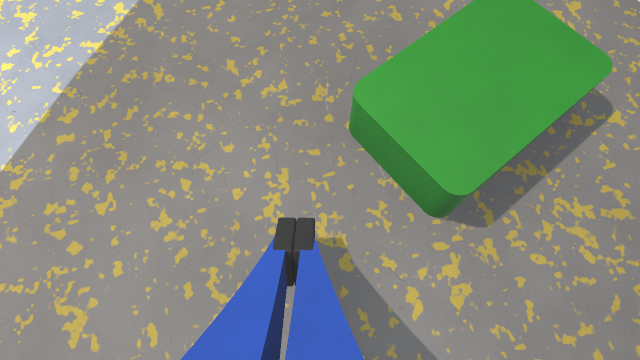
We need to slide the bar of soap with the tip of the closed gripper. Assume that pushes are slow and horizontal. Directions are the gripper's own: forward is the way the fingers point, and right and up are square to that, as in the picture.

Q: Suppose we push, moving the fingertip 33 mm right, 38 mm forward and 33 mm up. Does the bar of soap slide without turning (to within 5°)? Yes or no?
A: No

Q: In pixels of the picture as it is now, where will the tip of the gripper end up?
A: [379, 117]

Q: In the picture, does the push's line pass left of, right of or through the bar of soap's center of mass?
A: Left of it

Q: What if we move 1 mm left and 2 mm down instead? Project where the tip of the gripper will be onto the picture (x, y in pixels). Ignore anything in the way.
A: [295, 238]
